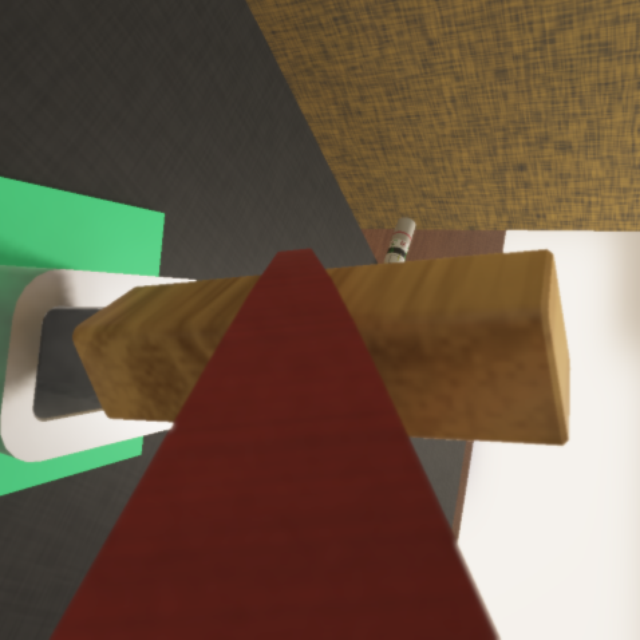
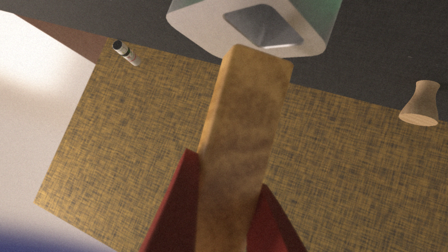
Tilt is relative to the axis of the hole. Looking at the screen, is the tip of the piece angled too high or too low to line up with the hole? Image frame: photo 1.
Too low
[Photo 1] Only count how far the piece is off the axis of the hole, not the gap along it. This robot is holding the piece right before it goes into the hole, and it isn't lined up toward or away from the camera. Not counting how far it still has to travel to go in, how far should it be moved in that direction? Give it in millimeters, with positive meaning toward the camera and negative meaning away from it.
+0.7 mm
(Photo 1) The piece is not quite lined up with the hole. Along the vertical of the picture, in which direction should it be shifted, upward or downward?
Downward
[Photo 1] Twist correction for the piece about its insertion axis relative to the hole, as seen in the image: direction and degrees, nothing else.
clockwise 28.9°
